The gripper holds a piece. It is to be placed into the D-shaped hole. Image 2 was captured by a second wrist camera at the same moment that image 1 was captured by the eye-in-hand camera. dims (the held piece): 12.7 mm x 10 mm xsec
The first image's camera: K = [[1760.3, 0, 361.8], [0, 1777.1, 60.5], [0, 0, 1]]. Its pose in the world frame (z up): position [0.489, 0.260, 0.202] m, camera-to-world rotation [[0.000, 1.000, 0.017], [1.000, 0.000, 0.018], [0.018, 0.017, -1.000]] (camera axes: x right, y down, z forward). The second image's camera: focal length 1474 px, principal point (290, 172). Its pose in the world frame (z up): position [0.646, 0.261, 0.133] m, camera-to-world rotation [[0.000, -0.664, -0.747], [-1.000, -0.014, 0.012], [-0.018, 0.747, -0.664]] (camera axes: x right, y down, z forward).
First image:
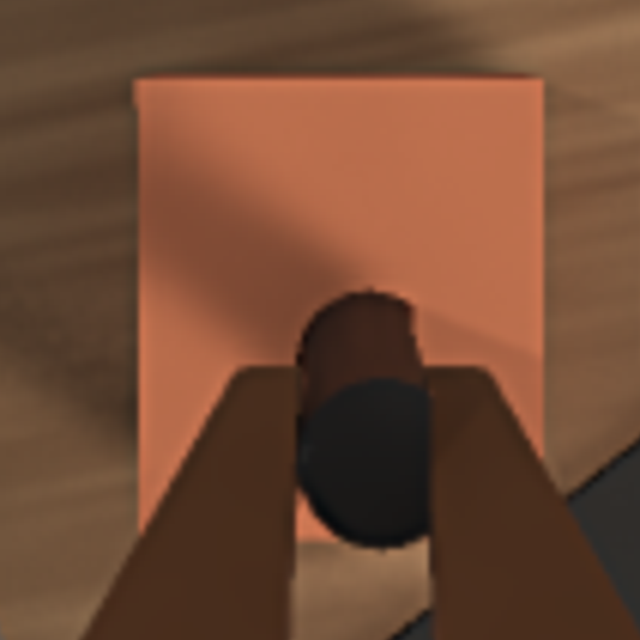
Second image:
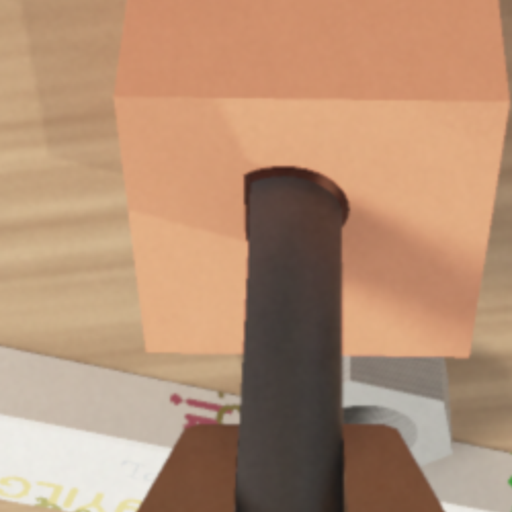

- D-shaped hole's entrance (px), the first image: (369, 363)
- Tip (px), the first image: (369, 356)
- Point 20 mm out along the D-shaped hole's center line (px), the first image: (374, 406)
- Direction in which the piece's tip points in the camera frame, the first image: [-0.02, -0.02, 1.00]
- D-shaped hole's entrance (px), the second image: (284, 209)
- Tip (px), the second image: (284, 214)
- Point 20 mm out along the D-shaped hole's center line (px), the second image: (280, 359)
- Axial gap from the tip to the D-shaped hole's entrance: 0.2 mm
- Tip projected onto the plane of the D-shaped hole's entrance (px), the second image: (284, 213)
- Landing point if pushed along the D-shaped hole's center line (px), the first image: (369, 355)
